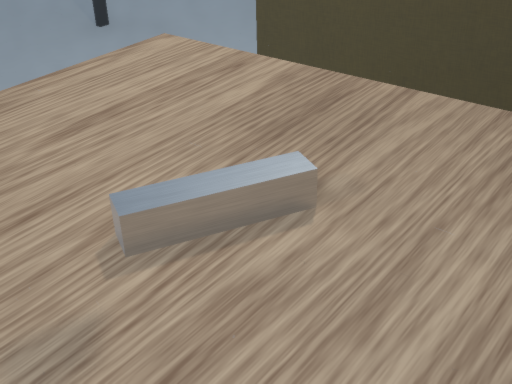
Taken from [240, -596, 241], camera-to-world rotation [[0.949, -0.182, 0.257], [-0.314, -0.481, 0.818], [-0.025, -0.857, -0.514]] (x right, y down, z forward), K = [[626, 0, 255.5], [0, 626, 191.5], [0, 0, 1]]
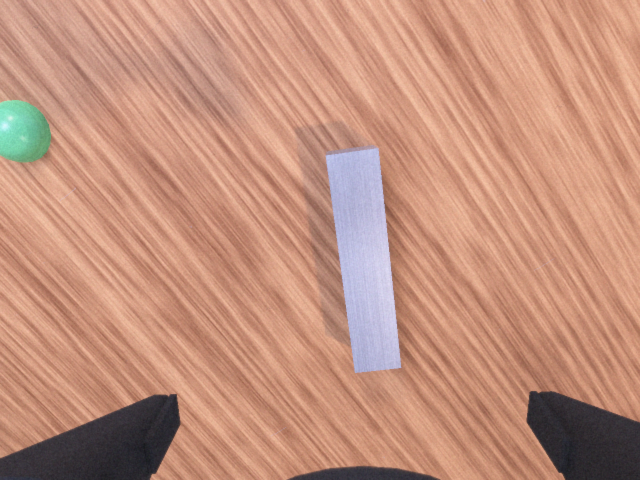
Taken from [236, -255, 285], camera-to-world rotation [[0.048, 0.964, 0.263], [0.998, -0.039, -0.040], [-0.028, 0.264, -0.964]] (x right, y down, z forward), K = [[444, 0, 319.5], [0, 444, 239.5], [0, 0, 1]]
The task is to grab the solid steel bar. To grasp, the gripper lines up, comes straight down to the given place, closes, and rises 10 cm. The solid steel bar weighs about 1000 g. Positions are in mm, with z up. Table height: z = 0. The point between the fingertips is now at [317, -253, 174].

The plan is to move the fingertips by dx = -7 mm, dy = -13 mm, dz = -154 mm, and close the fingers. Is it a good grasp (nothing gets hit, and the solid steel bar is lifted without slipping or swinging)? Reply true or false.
false

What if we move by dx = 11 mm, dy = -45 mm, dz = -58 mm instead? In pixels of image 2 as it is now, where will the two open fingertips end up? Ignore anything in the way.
[124, 347] and [358, 344]

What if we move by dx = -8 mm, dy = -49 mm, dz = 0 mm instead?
[9, 388] and [352, 385]

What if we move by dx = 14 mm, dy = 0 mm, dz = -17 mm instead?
[202, 413] and [501, 411]

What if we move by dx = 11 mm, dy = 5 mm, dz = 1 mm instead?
[200, 444] and [544, 442]

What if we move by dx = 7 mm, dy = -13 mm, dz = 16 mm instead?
[112, 469] and [498, 468]
